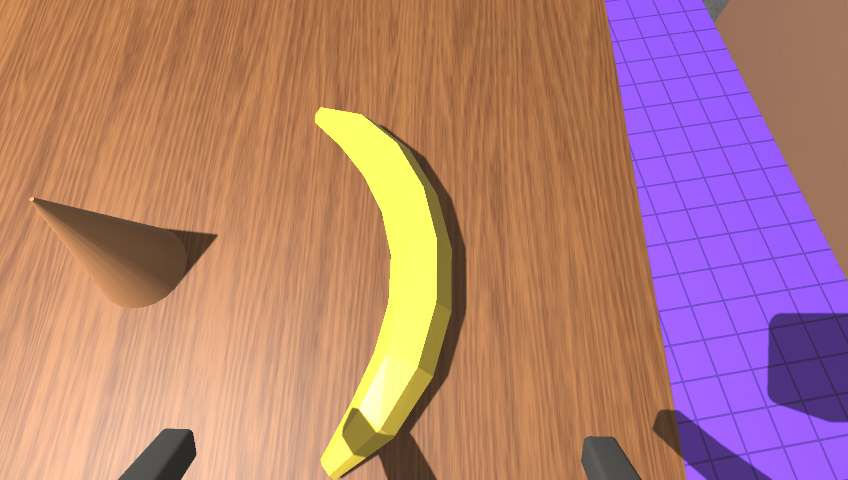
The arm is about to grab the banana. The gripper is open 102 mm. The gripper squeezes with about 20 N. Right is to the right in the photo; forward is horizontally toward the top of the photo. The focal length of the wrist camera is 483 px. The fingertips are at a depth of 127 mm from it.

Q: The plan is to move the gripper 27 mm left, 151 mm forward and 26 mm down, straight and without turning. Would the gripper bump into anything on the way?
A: No.
